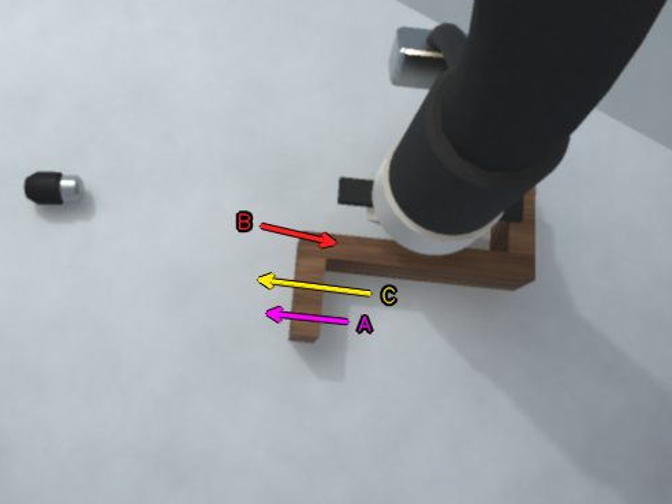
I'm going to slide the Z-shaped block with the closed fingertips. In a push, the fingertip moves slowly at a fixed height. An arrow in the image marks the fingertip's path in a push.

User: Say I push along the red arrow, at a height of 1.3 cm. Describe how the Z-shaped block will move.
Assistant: It slides along with almost no turn.
